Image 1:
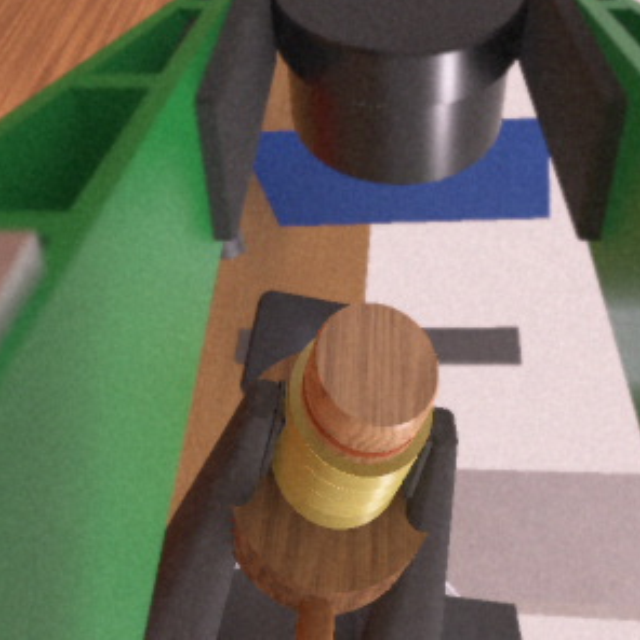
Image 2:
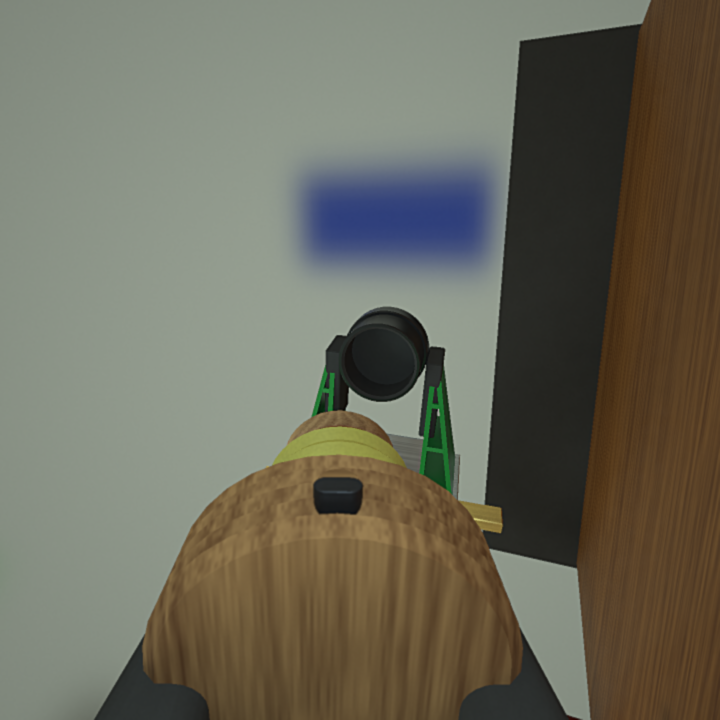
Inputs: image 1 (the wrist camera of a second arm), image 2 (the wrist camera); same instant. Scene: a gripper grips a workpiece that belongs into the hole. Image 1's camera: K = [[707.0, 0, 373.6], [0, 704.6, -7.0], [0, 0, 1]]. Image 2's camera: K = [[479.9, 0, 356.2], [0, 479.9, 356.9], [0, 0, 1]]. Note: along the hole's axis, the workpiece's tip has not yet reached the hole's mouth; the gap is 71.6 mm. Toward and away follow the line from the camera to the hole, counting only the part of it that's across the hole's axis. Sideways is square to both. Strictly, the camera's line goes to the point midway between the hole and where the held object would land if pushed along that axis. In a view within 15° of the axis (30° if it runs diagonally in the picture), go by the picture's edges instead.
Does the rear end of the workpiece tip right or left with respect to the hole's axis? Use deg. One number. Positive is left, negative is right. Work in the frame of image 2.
-12.9
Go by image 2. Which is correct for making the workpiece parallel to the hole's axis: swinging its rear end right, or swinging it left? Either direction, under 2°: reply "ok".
left
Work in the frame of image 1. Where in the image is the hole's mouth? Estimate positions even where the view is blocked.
(396, 106)
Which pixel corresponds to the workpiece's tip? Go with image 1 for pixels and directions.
(377, 360)
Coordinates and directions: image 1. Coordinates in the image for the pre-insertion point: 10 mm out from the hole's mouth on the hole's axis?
(395, 151)
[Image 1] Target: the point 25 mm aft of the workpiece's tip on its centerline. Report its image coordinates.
(351, 417)
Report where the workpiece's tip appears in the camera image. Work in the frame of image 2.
(339, 457)
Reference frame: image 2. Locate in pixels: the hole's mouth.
(378, 364)
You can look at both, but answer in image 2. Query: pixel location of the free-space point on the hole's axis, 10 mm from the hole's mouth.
(373, 372)
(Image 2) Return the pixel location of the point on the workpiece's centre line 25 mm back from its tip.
(338, 521)
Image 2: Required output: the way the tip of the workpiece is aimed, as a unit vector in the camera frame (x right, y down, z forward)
[-0.02, -0.33, 0.94]
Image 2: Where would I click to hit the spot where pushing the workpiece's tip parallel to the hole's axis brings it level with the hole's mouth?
(385, 366)
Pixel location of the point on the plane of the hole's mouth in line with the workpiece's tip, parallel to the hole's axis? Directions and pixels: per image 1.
(377, 109)
